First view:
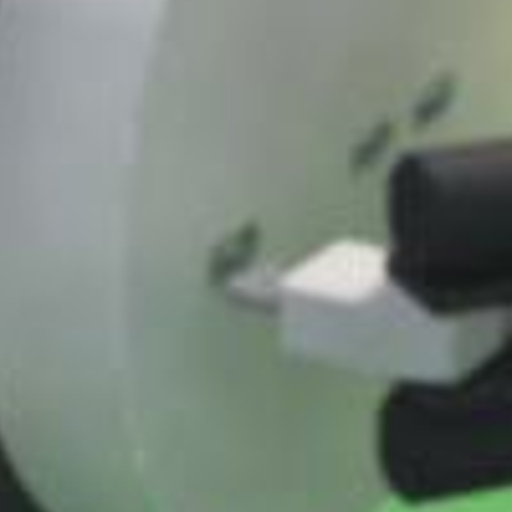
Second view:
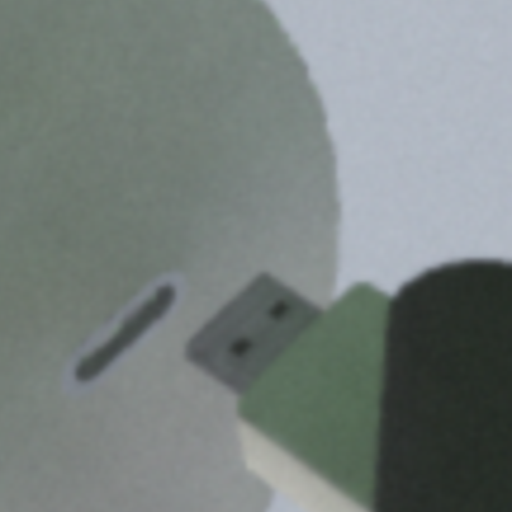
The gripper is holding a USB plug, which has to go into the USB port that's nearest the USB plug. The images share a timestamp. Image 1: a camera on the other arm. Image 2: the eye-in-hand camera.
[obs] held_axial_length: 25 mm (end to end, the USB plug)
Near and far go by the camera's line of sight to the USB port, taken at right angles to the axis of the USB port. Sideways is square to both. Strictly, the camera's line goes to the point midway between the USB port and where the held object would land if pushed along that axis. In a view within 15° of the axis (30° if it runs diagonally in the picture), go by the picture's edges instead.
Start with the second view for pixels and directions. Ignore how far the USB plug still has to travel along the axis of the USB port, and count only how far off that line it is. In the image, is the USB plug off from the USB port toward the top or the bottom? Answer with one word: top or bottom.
top
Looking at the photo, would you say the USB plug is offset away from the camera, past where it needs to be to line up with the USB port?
Yes
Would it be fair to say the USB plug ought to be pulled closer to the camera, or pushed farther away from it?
pulled
